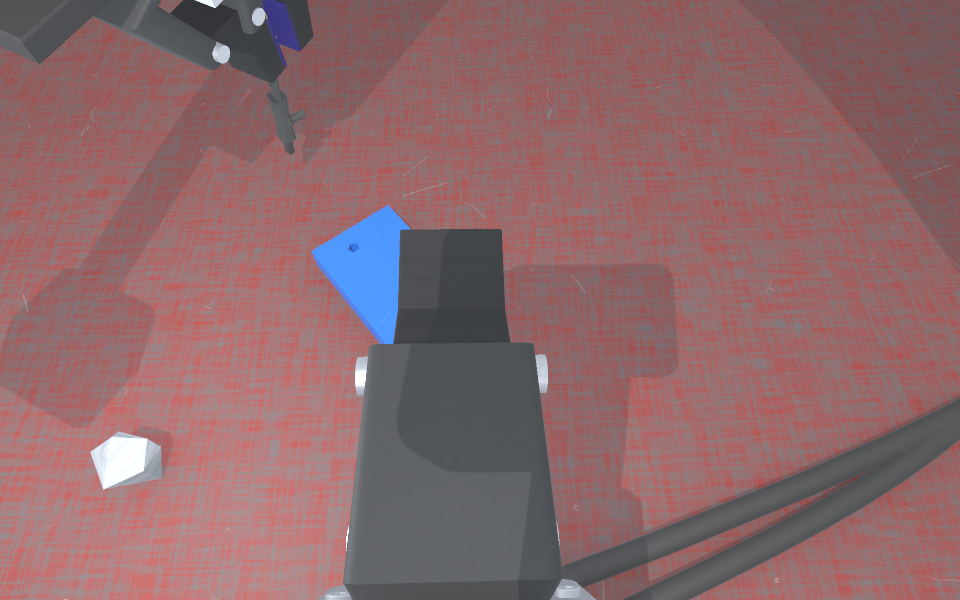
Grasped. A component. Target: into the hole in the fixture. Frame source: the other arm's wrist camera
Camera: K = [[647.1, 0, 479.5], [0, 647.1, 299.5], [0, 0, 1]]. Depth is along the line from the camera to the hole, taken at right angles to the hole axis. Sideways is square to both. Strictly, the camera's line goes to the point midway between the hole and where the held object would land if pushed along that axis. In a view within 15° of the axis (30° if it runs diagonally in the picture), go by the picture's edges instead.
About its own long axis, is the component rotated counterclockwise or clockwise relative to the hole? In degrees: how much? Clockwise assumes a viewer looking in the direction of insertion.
Hard to tell from this view: probably between 20 degrees clockwise and 10 degrees counterclockwise. A closer look or another angle would help.

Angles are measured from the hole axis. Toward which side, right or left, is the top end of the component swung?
right

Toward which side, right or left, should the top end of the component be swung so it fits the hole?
left

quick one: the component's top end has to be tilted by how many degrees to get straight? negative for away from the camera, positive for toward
-3°

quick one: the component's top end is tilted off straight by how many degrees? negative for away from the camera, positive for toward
+3°

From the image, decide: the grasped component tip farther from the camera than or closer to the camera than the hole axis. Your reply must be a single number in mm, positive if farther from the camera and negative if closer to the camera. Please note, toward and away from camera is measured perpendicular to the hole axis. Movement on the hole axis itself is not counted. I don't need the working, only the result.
44

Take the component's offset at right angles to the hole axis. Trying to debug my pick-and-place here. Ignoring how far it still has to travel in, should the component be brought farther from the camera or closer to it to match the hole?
Closer

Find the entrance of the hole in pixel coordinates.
(353, 247)

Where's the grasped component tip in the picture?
(290, 151)

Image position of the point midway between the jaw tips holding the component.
(273, 51)

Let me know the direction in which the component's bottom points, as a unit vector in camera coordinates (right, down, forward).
[-0.08, 0.50, 0.86]

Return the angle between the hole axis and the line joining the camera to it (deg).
38

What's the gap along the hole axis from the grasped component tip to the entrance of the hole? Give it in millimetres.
9 mm

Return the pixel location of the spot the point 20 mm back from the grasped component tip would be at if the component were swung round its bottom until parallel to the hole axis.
(274, 108)

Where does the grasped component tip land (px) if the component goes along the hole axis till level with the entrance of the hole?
(297, 168)

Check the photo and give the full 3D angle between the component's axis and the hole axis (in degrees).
6

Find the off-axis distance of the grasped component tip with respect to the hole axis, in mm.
44
